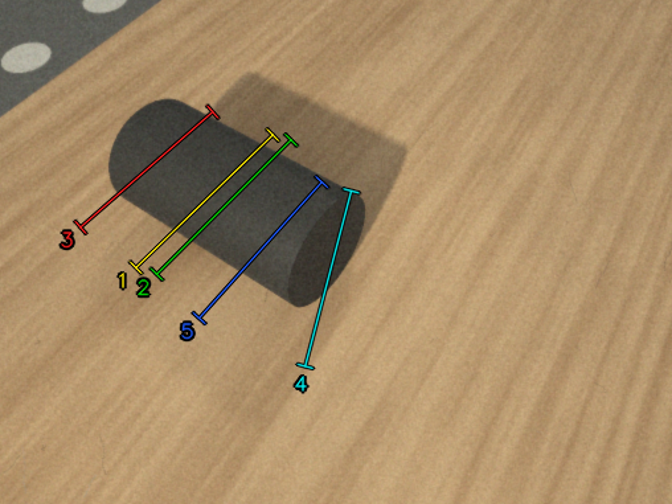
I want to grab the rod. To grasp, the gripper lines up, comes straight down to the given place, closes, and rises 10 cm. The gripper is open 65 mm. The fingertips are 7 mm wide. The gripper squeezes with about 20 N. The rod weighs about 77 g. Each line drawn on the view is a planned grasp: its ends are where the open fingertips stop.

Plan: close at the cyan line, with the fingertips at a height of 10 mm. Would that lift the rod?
No
